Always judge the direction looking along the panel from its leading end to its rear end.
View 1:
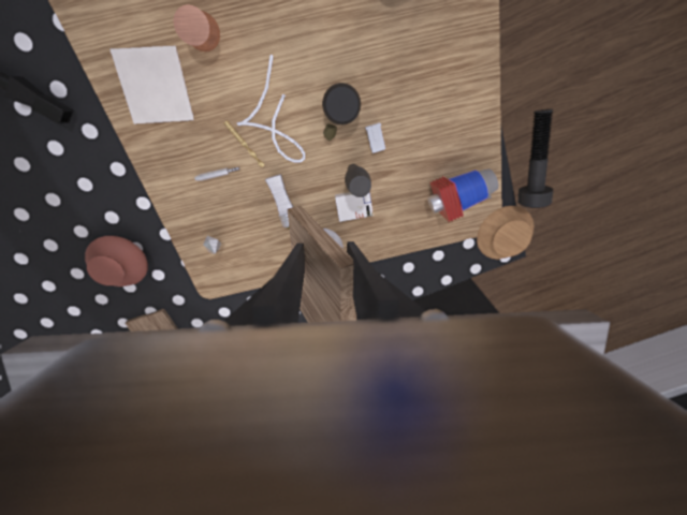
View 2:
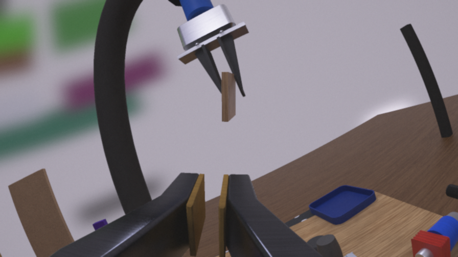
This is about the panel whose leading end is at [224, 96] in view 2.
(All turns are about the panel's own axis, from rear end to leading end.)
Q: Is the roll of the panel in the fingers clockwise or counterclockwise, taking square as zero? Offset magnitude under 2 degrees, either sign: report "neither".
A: Clockwise
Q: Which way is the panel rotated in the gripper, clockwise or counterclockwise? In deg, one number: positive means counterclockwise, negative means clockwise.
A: -25
